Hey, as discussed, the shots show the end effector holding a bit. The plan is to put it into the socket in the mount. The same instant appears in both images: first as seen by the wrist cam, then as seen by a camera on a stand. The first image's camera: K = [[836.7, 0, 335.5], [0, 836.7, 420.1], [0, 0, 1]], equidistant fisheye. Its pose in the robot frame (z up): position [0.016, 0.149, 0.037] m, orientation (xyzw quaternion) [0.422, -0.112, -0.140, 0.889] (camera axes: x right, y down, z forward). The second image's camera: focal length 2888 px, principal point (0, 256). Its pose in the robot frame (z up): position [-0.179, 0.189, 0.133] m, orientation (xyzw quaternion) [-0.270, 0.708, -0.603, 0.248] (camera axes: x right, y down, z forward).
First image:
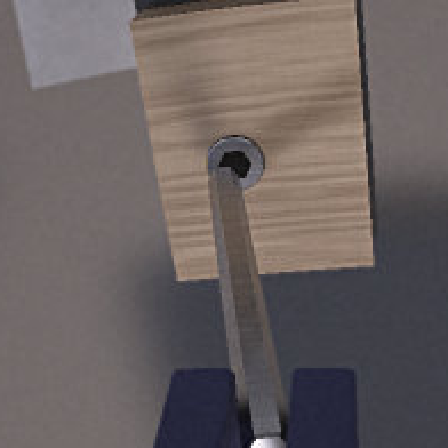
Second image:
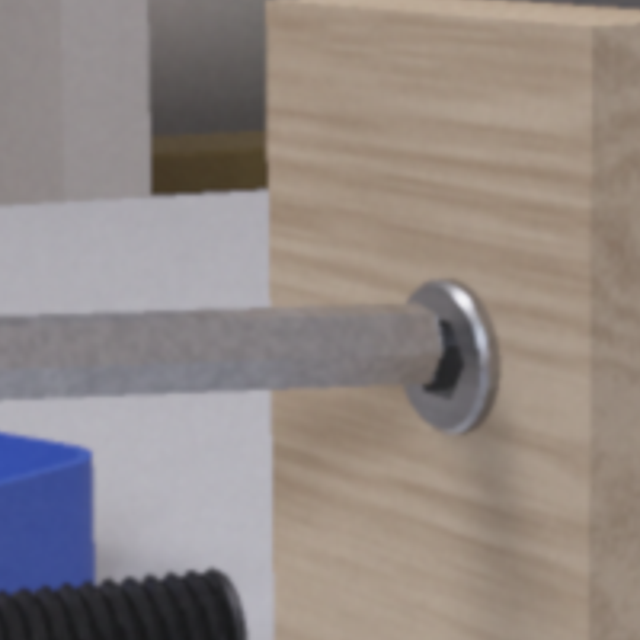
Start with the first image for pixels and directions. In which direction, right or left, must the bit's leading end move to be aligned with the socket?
Right

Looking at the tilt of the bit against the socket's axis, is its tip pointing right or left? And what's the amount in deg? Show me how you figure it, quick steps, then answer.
Tip at (223, 178)
50 mm back along its center line: (246, 318)
If it were straight, that would be at (182, 313)
The difference has a component of 62.8 px right
At about 7.1 px/mm, that's 62.8 / 7.1 = 8.8 mm
Its back end leans asin(8.8 / 50) = 10° that way, so its tip points left
Answer: 10° left

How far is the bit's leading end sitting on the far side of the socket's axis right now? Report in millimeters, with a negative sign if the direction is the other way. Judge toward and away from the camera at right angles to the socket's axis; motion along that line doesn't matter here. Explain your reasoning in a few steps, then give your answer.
The first image: tip at (223, 178), socket at (234, 165)
The second image: tip at (427, 343), socket at (437, 357)
Let g be the gap along the axis, d the offset away from the first image's camera, and s the offset to the right in the first image
s ≈ -1.3 mm
In the first image it looks 3.1 mm out along the axis: 0.37 g + 0.93 d + 0.01 s = 3.1
In the second image it looks 0.6 mm out along the axis: 0.82 g - 0.34 d + 0.46 s = 0.6
Solving: g = 2.4 mm, d = 2.4 mm
Answer: 2.4
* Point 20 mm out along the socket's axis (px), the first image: (222, 206)
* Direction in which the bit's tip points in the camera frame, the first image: [-0.18, -0.64, 0.75]
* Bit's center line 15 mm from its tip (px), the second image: (234, 349)
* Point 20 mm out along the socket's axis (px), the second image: (203, 387)
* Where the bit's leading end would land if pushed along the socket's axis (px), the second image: (455, 339)
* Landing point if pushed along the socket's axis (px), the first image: (224, 174)

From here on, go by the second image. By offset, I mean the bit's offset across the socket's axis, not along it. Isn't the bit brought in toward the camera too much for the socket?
Yes

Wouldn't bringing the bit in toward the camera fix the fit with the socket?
No
